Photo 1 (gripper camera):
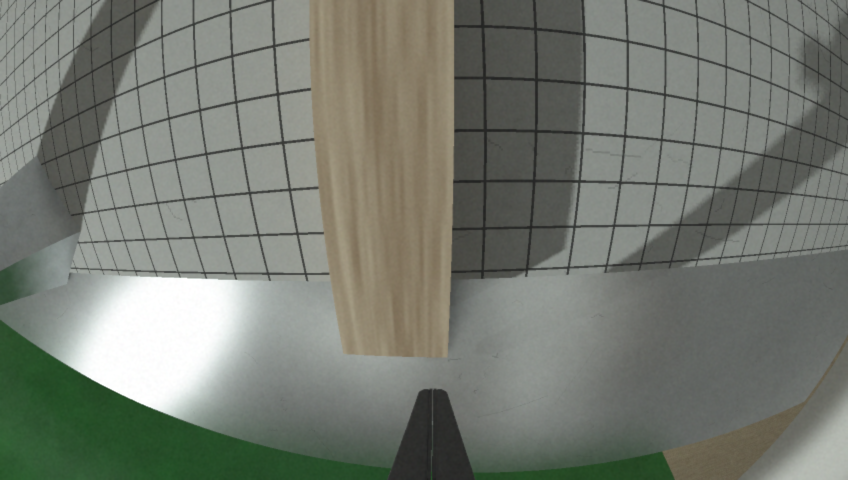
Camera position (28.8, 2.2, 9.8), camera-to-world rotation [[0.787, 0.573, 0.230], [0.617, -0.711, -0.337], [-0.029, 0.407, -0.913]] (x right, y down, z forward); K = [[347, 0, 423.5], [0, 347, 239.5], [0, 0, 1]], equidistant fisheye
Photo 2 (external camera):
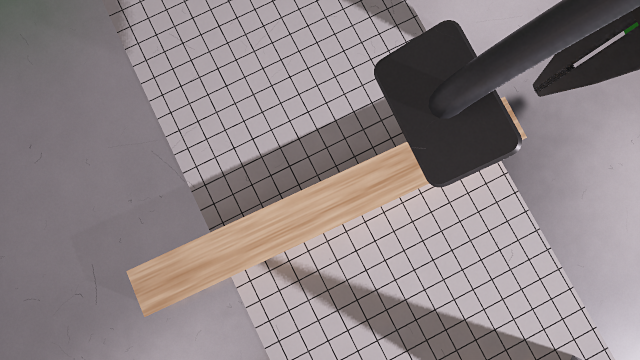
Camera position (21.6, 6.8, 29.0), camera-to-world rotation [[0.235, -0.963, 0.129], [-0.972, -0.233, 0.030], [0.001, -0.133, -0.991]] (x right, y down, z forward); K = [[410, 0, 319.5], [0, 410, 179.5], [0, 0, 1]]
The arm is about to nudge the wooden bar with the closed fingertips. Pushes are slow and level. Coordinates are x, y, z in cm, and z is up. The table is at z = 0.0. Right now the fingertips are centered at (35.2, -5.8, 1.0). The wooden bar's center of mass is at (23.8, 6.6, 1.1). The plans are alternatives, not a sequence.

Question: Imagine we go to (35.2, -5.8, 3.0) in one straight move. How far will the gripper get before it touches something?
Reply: All the way

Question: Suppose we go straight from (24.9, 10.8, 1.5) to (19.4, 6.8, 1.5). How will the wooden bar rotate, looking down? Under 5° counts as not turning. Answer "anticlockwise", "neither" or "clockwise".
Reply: anticlockwise

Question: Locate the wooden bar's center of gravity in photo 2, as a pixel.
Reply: (330, 204)

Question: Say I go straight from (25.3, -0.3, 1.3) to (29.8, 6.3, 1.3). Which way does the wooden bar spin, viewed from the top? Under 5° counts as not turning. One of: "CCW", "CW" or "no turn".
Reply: CCW

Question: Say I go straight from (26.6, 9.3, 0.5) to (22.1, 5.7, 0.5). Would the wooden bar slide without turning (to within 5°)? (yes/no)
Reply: no

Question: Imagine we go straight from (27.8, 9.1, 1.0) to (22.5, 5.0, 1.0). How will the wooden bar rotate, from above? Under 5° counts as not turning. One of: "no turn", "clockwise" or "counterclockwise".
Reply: clockwise

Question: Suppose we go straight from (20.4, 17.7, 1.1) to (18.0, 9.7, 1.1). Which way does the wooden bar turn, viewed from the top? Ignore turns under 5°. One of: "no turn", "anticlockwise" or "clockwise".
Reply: anticlockwise

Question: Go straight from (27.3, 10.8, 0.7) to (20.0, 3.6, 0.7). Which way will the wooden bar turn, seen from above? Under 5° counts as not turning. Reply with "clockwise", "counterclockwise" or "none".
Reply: counterclockwise

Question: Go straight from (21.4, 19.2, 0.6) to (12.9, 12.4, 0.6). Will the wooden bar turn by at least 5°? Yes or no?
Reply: Yes

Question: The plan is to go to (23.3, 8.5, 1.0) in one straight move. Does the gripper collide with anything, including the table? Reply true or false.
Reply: true
